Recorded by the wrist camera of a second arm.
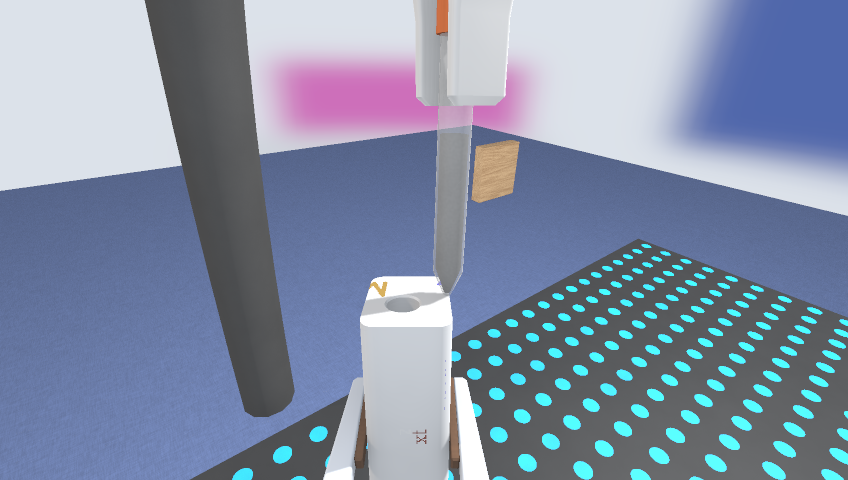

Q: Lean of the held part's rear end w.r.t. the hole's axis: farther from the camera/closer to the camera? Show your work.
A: If it were straight, the held part would be seen about 63° from end-on
It's seen about 61° from end-on
Its rear end leans 63 - 61 = 2° closer to the camera, so its leading end points farther from the camera
Final answer: Closer
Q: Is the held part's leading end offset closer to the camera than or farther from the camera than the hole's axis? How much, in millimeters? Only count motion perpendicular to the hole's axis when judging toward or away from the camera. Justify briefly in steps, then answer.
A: Leading end at [446, 294], hole at [403, 303]
Gap along the axis ≈ 0.2 mm
Pushed straight in, it lands at [446, 294]
Its miss has a component of 8.7 px farther from the camera
Scale that way ≈ 1.66 px/mm
Offset = 8.7 / 1.66 = 5.2 mm
Final answer: Farther, 5.2 mm
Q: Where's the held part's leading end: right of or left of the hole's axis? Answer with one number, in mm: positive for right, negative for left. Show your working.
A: Leading end at [446, 294], hole at [403, 303]
Gap along the axis ≈ 0.2 mm
Pushed straight in, it lands at [446, 294]
Its miss has a component of 43.6 px right
Scale that way ≈ 3.55 px/mm
Offset = 43.6 / 3.55 = 12.3 mm
Final answer: 12.3
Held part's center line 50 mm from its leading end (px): [455, 111]
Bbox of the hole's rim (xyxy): [386, 295, 419, 311]
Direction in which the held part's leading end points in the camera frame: [-0.02, 0.93, 0.37]
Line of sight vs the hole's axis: 62°
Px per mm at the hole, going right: 3.6
